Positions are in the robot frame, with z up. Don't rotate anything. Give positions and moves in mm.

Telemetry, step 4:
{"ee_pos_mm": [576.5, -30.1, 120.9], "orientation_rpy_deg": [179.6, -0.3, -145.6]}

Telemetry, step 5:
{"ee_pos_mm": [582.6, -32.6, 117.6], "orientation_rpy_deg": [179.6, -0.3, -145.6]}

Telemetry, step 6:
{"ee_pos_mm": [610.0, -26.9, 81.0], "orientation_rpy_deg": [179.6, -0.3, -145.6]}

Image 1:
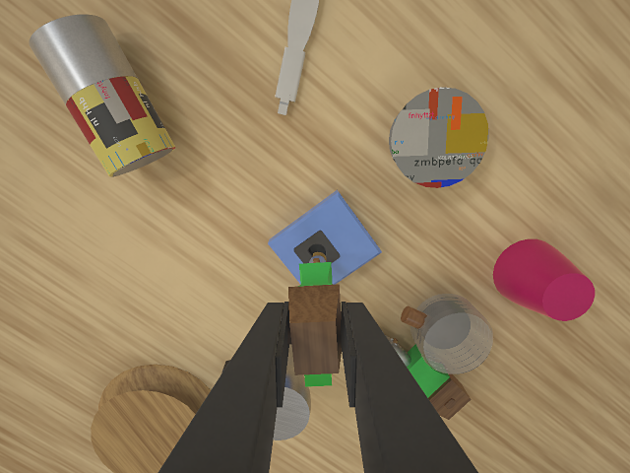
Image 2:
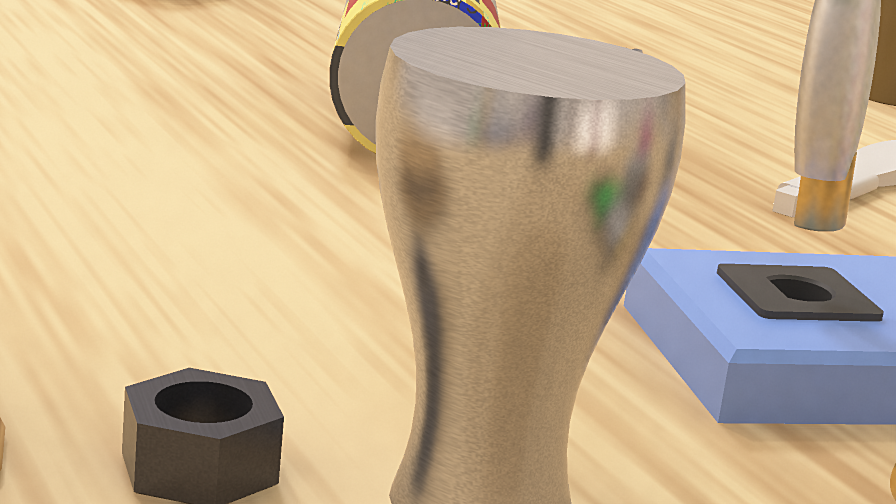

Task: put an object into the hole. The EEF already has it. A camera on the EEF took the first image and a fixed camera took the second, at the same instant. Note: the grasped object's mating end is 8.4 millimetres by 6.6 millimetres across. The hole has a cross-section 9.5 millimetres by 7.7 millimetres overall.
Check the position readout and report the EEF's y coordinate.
-26.9
